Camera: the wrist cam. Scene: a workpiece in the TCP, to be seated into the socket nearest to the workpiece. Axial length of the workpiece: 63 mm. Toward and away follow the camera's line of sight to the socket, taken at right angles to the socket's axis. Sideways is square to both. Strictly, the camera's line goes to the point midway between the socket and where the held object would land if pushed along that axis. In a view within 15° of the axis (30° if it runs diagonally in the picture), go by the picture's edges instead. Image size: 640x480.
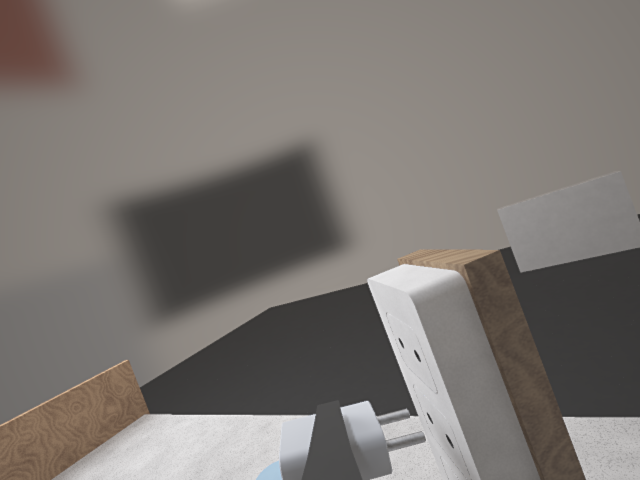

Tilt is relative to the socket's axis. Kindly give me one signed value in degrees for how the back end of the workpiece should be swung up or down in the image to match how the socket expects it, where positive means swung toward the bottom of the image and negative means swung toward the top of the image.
+8°

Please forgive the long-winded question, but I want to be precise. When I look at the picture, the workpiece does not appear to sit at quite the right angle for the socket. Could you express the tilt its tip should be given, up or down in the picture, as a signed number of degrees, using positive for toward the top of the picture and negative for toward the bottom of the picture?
+8°

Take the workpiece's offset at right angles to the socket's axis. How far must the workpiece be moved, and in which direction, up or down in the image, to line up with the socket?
6 mm down
